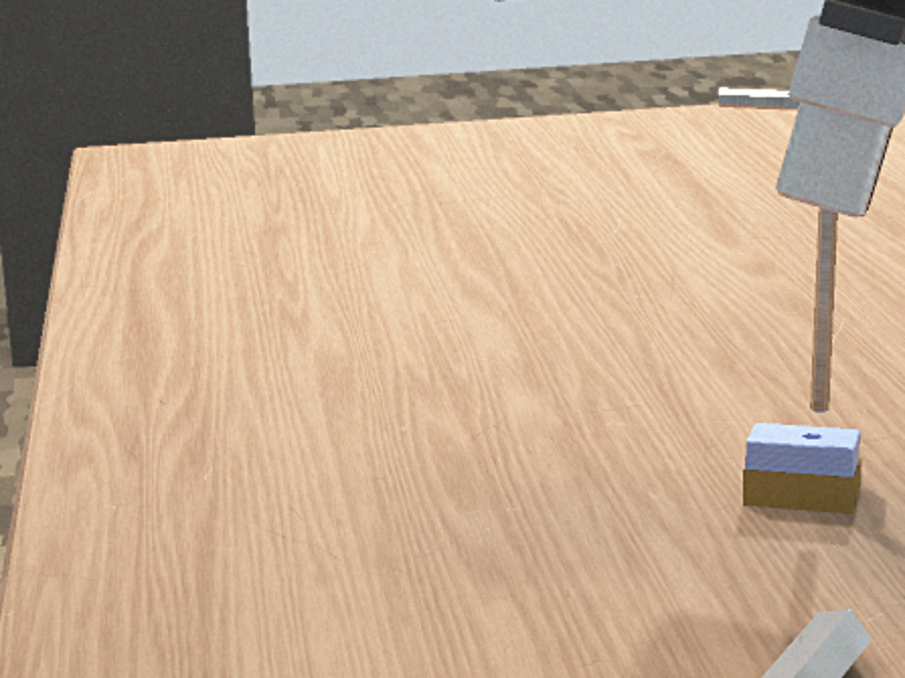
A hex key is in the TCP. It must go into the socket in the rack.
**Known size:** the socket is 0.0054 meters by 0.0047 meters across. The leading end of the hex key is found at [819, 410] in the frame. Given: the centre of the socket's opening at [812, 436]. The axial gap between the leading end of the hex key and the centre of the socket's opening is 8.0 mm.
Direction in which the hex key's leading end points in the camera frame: [0.01, 0.97, 0.24]
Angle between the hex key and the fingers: 13.9°
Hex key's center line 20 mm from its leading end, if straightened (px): [821, 332]
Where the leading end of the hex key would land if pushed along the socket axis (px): [818, 441]
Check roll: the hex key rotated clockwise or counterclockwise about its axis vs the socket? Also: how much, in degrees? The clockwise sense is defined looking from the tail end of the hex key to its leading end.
Unclear from this view: probably between 13.0° clockwise and 36.0° counterclockwise. A closer look or another angle would help.
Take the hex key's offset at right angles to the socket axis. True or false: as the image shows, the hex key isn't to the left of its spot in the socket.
True
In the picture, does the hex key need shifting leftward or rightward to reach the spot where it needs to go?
It needs shifting leftward.
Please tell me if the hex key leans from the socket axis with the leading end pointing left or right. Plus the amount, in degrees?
1.1° left
